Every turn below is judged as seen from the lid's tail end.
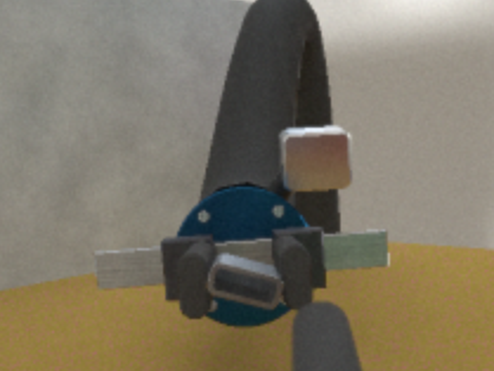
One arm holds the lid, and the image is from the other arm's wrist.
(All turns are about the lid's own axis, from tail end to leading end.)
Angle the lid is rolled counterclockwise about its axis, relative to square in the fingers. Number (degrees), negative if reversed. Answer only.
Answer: 19
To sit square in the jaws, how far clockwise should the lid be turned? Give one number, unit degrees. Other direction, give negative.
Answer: 19
